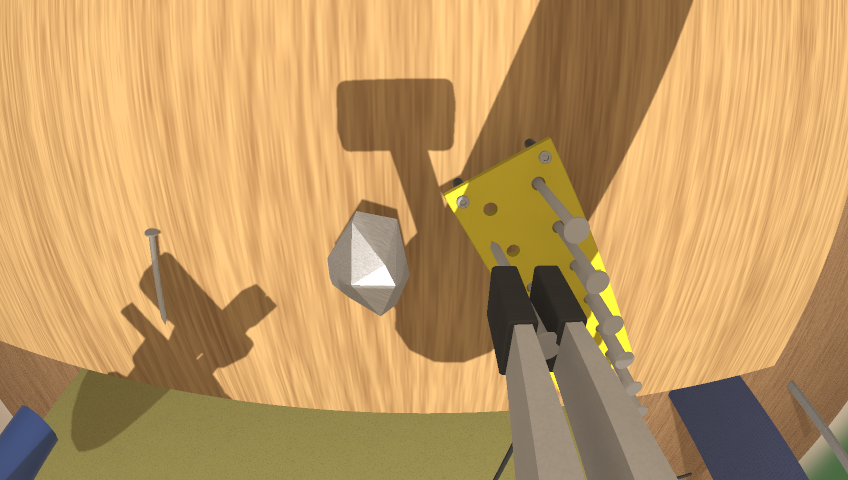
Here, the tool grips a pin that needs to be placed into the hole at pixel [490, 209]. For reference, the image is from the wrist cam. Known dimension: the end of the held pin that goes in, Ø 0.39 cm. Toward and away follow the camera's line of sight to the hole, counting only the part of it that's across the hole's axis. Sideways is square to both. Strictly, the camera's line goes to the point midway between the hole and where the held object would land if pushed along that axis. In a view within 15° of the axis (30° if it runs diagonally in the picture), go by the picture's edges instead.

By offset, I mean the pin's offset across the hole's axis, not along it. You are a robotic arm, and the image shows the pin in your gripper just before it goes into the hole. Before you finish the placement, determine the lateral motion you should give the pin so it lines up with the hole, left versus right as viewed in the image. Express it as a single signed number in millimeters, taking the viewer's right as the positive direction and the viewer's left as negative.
+4.1 mm

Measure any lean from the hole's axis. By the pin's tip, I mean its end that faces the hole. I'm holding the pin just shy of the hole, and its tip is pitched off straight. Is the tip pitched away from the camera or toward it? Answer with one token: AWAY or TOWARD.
AWAY

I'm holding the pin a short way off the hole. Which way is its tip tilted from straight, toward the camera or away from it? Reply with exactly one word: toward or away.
away

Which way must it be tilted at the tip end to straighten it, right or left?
right

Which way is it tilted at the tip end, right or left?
left

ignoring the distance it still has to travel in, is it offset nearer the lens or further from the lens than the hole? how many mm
further from the lens, 11.1 mm
